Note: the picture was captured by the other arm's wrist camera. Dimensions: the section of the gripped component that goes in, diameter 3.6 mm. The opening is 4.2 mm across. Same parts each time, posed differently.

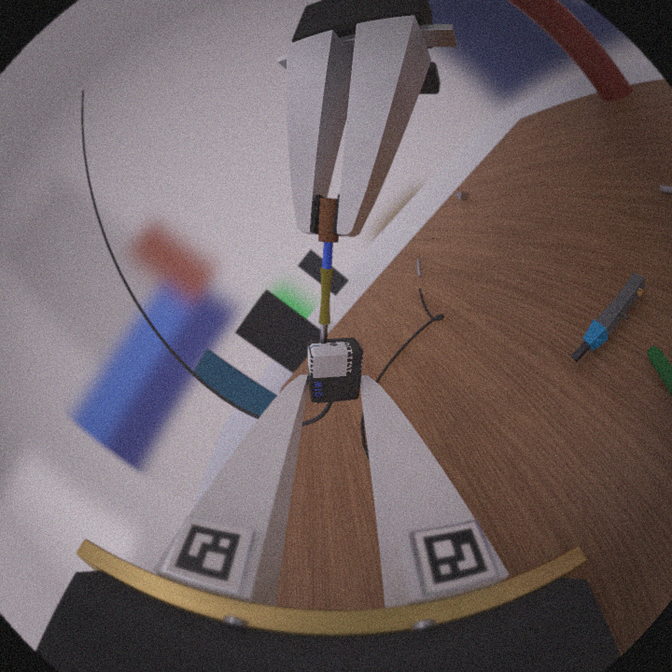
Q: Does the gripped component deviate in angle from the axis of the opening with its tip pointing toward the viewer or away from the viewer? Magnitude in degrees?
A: 1.8° toward

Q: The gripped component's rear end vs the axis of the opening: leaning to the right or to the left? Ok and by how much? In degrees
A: 1.3° right

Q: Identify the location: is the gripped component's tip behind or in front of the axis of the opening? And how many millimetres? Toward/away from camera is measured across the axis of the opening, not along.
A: 0.7 mm behind
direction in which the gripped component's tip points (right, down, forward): [-0.05, 0.90, 0.42]

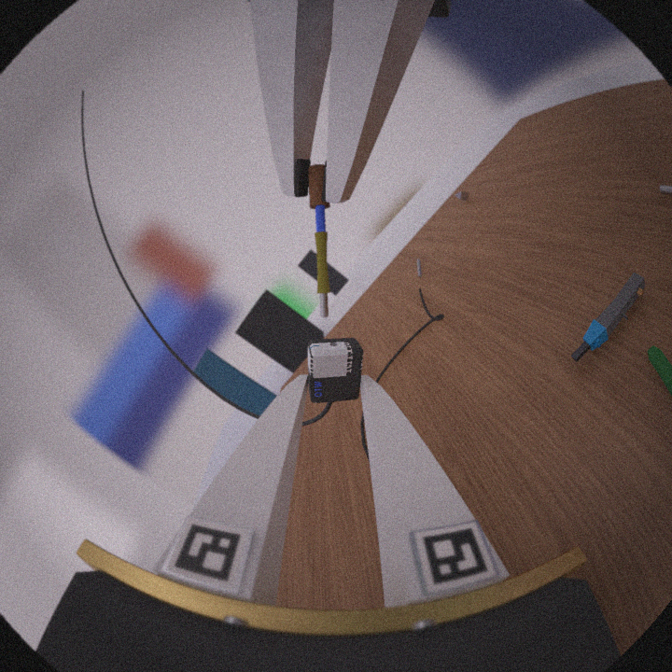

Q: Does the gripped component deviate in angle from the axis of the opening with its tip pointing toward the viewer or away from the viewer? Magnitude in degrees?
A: 12.2° toward

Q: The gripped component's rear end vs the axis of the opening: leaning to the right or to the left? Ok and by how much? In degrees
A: 4.1° left

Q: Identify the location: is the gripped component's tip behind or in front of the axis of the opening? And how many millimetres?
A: 7.7 mm in front
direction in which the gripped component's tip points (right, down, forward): [0.04, 0.97, 0.25]
